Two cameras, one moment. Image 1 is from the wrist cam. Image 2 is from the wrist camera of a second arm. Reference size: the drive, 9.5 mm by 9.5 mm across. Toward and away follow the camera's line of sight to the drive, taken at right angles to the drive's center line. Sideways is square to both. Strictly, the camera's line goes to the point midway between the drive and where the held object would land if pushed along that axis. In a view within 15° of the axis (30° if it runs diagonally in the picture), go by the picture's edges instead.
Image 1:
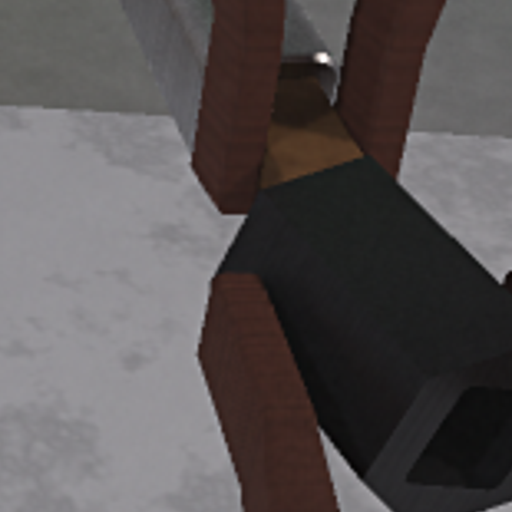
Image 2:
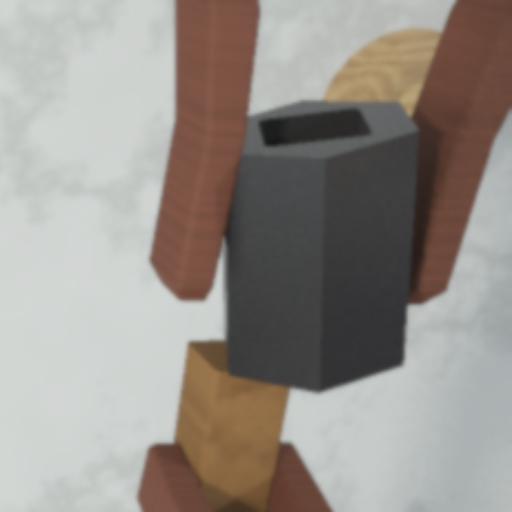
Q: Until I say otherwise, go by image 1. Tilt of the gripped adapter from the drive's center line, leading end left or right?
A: Left
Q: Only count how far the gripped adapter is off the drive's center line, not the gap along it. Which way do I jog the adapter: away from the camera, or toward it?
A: away
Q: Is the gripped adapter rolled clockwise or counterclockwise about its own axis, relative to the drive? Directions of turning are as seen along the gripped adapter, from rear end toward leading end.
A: Clockwise
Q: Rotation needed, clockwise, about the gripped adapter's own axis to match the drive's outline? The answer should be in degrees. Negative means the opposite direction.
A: -19
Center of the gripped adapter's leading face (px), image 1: [312, 247]
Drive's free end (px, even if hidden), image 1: [351, 274]
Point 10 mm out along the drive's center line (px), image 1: [390, 345]
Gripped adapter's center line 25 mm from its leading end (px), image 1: [475, 432]
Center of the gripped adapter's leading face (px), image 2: [309, 351]
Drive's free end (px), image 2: [239, 354]
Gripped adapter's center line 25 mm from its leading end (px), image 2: [312, 135]
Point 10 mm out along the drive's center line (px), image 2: [253, 273]
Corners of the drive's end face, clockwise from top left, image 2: [185, 340], [261, 337], [296, 368], [215, 371]
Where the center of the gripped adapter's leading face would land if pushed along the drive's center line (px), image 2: [305, 369]
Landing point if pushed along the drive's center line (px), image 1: [304, 232]
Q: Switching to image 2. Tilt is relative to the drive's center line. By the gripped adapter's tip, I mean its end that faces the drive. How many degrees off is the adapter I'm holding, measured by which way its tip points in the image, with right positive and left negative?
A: 9°
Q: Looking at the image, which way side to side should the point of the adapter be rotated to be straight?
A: Left
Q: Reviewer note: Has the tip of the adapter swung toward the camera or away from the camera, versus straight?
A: The tip has swung 7° away from the camera.
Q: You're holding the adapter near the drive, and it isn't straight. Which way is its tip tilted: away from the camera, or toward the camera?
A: away
